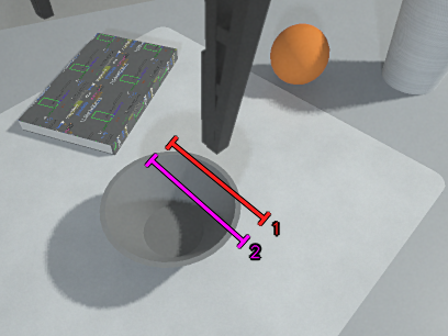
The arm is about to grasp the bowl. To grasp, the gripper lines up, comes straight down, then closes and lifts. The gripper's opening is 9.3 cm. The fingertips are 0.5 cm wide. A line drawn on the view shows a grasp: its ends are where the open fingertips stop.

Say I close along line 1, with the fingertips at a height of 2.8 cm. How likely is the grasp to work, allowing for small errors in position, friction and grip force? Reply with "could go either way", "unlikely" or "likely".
unlikely
